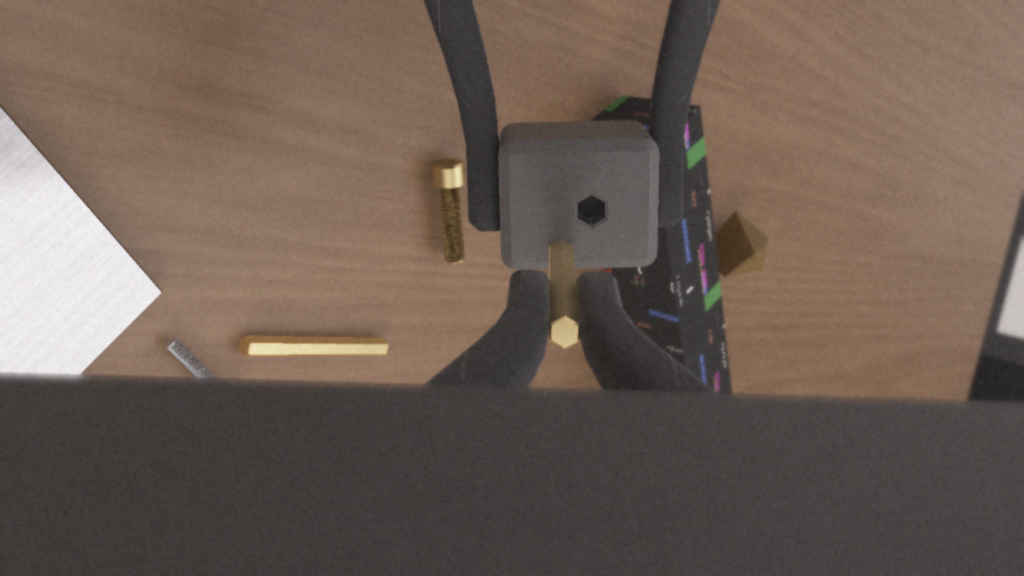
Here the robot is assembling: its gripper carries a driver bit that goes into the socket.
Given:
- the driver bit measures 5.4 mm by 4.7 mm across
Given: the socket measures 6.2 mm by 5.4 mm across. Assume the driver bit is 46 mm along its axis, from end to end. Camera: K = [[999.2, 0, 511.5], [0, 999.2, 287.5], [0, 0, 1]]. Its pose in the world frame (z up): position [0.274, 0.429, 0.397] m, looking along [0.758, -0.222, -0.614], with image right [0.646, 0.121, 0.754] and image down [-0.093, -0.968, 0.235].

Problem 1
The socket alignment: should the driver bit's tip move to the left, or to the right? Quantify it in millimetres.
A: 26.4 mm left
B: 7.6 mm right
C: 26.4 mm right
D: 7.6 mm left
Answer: B

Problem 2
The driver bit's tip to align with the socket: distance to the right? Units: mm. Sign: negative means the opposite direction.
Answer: +7.6

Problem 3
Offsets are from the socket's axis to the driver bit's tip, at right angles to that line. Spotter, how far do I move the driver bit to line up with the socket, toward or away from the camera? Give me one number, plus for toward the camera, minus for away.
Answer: +6.8 mm

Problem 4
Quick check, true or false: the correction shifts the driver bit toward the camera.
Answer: True

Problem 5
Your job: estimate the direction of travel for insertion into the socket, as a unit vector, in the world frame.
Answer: [0.75, 0.10, -0.66]

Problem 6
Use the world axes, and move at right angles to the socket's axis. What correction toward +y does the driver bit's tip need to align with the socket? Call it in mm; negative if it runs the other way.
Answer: +8.9

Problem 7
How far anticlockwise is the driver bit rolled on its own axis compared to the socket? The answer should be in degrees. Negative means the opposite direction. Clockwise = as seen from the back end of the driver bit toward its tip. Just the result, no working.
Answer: -2

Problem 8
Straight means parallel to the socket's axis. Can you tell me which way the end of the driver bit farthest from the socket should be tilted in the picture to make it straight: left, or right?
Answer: Right

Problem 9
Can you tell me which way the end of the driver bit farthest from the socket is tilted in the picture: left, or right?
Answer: Left

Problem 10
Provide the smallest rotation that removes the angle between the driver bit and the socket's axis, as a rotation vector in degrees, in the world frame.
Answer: [0, 2, 1]

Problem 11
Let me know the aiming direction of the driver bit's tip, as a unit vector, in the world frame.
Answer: [0.77, 0.09, -0.63]

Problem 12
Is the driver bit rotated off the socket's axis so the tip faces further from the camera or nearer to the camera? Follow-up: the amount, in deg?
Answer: further, 1°

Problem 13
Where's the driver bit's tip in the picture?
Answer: (560, 252)

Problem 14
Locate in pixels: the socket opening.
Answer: (591, 211)

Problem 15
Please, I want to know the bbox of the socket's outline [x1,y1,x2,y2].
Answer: [577, 196, 605, 225]

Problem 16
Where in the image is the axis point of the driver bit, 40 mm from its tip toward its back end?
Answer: (564, 319)

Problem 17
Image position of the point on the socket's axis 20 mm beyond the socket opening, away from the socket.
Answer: (599, 239)

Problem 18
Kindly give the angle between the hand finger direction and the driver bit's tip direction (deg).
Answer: 0°

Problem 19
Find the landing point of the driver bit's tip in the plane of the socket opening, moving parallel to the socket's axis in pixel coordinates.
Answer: (560, 251)

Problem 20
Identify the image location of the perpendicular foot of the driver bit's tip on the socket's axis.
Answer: (591, 211)
